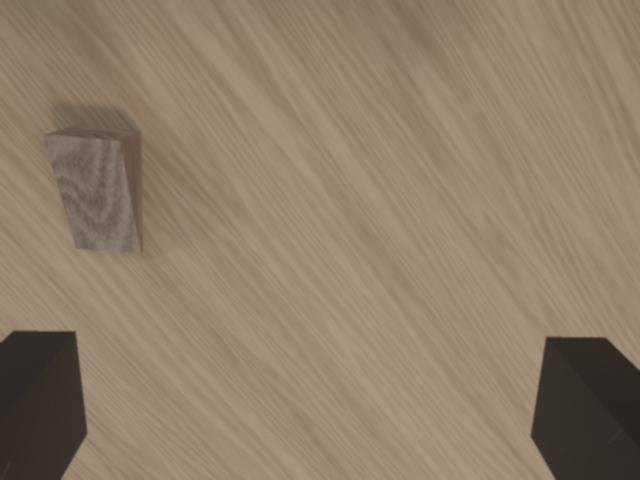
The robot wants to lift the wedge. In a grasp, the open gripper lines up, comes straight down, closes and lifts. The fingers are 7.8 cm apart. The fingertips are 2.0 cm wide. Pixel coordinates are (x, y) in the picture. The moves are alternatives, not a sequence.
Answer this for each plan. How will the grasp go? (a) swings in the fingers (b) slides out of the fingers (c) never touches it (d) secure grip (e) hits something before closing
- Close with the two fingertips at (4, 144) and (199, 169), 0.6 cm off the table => d
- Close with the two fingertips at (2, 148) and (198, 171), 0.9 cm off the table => d
